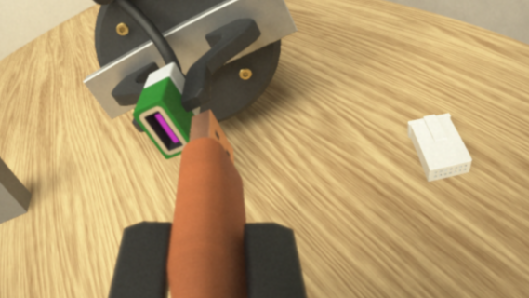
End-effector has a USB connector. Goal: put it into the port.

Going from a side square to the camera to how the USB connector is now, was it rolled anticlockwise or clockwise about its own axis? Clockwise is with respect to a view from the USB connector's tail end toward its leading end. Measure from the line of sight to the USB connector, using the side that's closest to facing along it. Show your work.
Across its leading end, its midline runs from (204, 137) to (222, 129)
Square to the camera, that would run from (203, 133) to (223, 133)
So it's rolled about 27° anticlockwise
So: Anticlockwise
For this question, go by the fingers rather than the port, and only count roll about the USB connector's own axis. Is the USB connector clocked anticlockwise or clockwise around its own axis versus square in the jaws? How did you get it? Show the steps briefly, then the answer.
Across its leading end, its midline runs from (204, 137) to (222, 129)
Square in the fingers, that would run from (203, 133) to (223, 133)
So it's rolled about 27° anticlockwise
So: Anticlockwise
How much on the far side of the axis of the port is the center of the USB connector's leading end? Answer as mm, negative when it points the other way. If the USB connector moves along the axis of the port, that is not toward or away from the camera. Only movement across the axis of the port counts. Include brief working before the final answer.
Leading end at (213, 133), port at (163, 131)
Gap along the axis ≈ 9.2 mm
Pushed straight in, it lands at (214, 111)
Its miss has a component of 28.7 px nearer to the camera
Scale that way ≈ 3.3 px/mm
Offset = 28.7 / 3.3 = 8.7 mm
So: -8.7
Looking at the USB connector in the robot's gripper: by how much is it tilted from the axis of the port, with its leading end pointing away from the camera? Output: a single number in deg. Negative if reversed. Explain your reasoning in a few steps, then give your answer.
If it were straight, the USB connector would be seen about 36° from end-on
It's seen about 34° from end-on
Its tail end leans 36 - 34 = 2° nearer to the camera, so its leading end points further from the camera
So: 2
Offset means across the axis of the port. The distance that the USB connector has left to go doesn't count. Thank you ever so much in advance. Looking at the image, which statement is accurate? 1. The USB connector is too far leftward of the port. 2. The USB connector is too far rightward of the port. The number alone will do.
2
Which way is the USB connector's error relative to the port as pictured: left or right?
Right
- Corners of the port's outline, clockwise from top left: (143, 117), (158, 110), (183, 145), (168, 151)
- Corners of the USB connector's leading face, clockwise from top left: (191, 116), (210, 108), (233, 149), (216, 156)
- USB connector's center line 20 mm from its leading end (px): (212, 196)
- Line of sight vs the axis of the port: 37°
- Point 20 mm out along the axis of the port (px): (149, 185)
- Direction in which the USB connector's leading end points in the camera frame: [-0.01, -0.51, 0.86]
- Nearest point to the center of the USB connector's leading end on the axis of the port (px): (157, 154)
